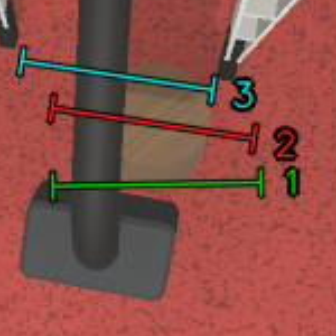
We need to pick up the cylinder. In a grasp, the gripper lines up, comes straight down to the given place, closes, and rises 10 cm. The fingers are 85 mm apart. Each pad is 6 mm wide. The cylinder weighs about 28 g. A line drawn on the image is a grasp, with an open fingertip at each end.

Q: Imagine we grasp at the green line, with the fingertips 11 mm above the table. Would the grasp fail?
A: Yes.
